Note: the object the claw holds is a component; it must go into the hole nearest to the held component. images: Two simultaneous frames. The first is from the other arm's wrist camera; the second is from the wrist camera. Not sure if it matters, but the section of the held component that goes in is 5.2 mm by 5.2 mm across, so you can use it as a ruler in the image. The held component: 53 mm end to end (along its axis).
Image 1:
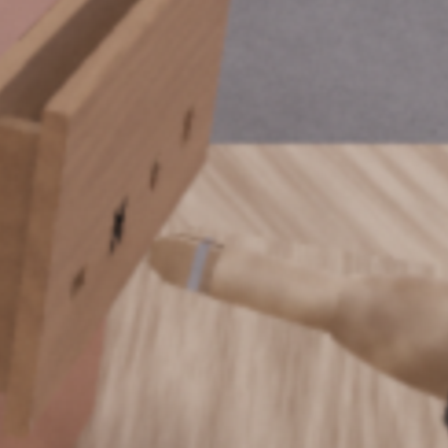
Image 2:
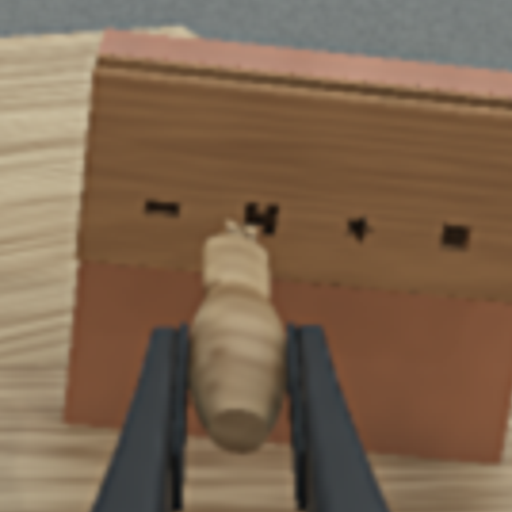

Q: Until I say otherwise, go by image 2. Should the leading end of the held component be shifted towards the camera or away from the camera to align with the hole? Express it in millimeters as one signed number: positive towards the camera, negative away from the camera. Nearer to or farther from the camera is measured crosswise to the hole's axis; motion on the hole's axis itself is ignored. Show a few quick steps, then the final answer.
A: Image 2: tip at [236, 229], hole at [260, 219]
Image 1: tip at [151, 249], hole at [118, 225]
Let g be the gap along the axis, d the offset away from image 2's camera, and s the offset to the right in image 2
s ≈ -4.4 mm
In image 2 it looks 1.3 mm out along the axis: 0.41 g + 0.91 d + 0.02 s = 1.3
In image 1 it looks 4.3 mm out along the axis: 0.98 g + 0.1 d + 0.15 s = 4.3
Solving: g = 5.1 mm, d = -0.8 mm
Final answer: -0.8
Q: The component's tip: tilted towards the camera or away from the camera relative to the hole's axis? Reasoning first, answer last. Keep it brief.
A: Tip at [236, 229]
50 mm back along its center line: [238, 414]
If it were straight, that would be at [242, 388]
The difference has a component of 26.0 px away from the camera
At about 6.65 px/mm, that's 26.0 / 6.65 = 3.9 mm
Its rear end leans asin(3.9 / 50) = 4° that way, so its tip points towards the camera
Final answer: towards
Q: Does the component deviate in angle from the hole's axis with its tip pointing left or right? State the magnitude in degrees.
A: right, 1 degree
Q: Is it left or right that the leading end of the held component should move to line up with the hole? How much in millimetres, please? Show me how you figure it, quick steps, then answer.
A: Tip at [236, 229], hole at [260, 219]
Gap along the axis ≈ 5.1 mm
Pushed straight in, it lands at [235, 216]
Its miss has a component of 24.6 px left
Scale that way ≈ 5.6 px/mm
Offset = 24.6 / 5.6 = 4.4 mm
Final answer: right, 4.4 mm
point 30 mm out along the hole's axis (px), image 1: [375, 282]
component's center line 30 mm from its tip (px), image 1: [409, 327]
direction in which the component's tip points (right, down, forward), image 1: [-0.95, -0.27, 0.14]
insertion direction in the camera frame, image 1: [-0.97, -0.20, 0.16]
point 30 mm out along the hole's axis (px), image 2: [267, 300]
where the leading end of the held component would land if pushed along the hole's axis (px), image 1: [108, 240]
